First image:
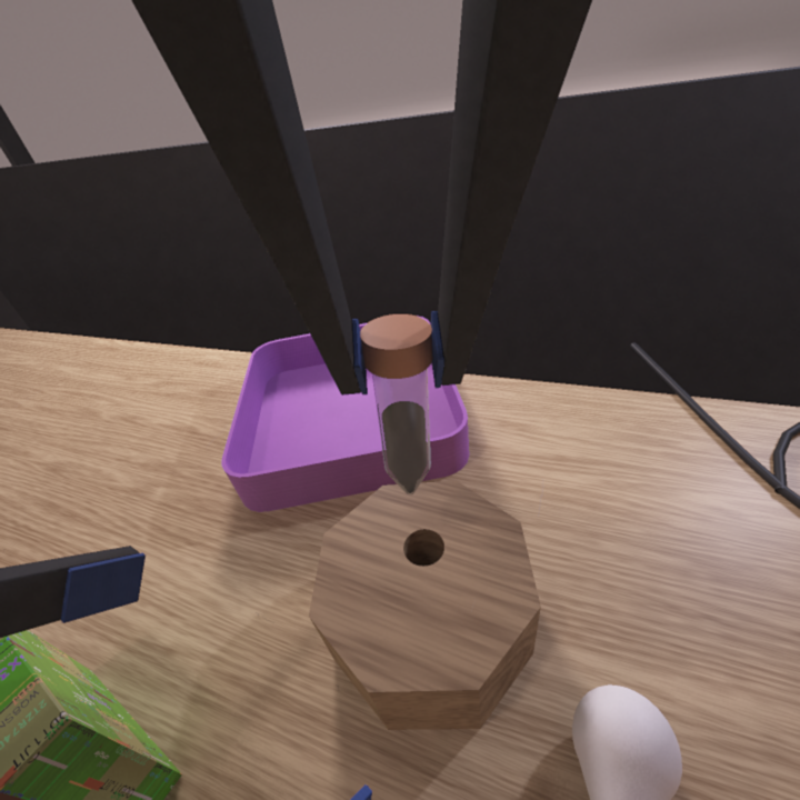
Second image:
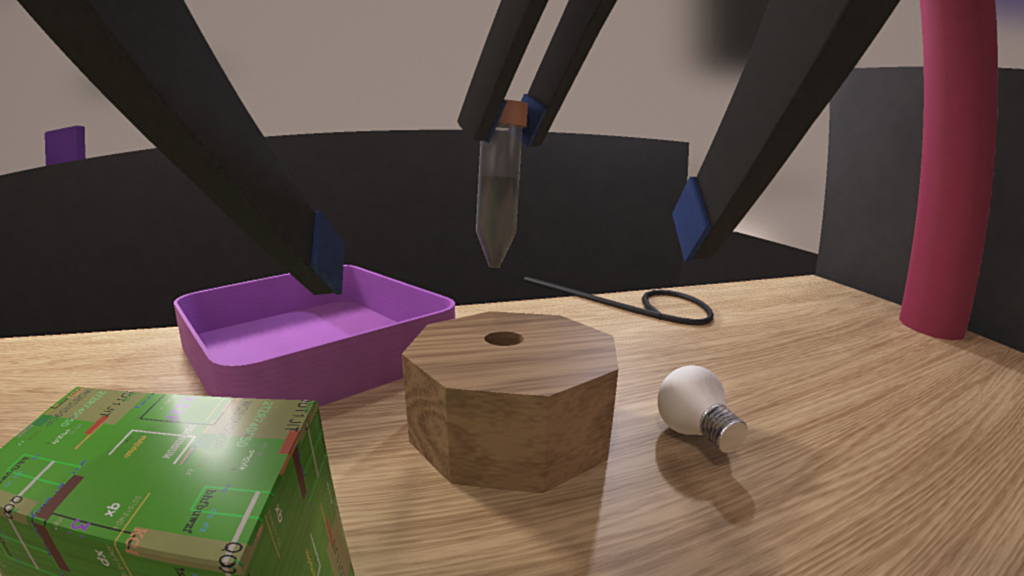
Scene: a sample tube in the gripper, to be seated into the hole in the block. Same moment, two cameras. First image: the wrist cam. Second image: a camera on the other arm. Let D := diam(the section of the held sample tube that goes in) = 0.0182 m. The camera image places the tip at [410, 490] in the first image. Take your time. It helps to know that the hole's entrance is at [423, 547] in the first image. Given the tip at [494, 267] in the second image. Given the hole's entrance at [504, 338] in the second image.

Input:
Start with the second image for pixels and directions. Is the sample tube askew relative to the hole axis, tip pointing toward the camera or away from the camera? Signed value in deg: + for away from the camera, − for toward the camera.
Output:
-2
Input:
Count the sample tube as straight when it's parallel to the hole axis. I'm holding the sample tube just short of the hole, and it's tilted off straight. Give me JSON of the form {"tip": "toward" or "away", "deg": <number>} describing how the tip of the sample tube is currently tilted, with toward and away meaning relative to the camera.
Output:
{"tip": "toward", "deg": 2}
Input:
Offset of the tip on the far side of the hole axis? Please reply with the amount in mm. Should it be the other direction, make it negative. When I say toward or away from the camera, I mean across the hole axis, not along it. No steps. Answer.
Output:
2.8
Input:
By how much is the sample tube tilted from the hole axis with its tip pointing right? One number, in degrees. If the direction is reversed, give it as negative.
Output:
-3
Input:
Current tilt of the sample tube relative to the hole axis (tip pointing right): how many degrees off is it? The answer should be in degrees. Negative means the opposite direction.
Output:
-3
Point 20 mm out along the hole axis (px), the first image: [419, 520]
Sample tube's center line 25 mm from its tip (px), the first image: [406, 447]
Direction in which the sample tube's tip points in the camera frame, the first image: [0.07, 0.79, 0.61]
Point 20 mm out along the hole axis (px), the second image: [504, 298]
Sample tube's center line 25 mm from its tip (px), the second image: [497, 212]
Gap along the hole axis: 33.9 mm
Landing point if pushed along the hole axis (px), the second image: [493, 336]
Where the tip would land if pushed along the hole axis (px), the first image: [418, 537]
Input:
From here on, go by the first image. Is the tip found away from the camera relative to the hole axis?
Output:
Yes
